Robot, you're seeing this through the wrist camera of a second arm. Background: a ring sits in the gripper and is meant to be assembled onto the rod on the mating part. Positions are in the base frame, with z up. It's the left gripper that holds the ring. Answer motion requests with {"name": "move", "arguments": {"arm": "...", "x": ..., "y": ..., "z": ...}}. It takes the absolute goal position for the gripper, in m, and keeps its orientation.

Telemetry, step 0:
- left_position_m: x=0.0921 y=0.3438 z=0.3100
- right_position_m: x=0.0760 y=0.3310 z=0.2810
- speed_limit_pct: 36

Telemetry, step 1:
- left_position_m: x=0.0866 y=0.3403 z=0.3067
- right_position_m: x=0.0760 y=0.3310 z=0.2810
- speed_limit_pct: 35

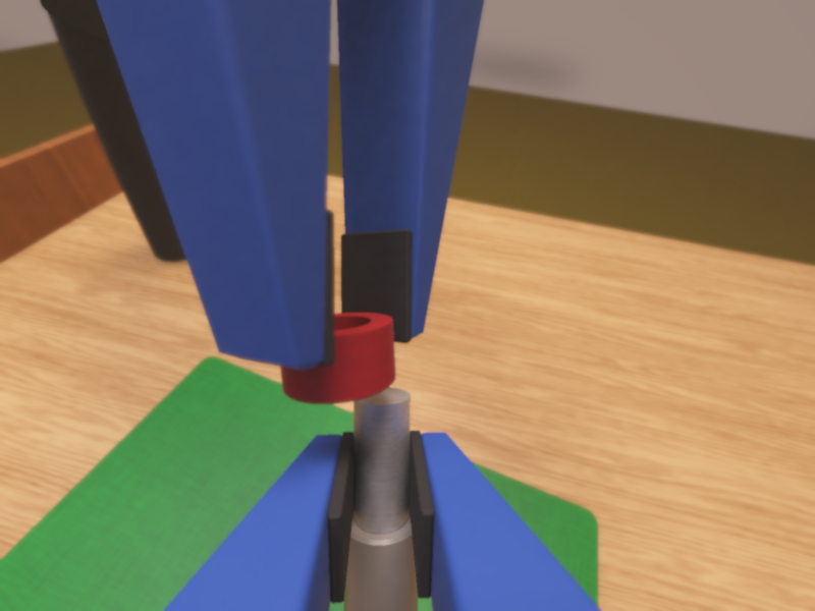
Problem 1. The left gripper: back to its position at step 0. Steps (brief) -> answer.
Now at x=0.0866 y=0.3403 z=0.3067
Move by x=0.0055 y=0.0035 z=0.0033
x: 0.0866 + 0.0055 = 0.0921
y: 0.3403 + 0.0035 = 0.3438
z: 0.3067 + 0.0033 = 0.3100
Answer: {"name": "move", "arguments": {"arm": "left", "x": 0.0921, "y": 0.3438, "z": 0.3100}}

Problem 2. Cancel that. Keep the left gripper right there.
{"name": "move", "arguments": {"arm": "left", "x": 0.0866, "y": 0.3403, "z": 0.3067}}
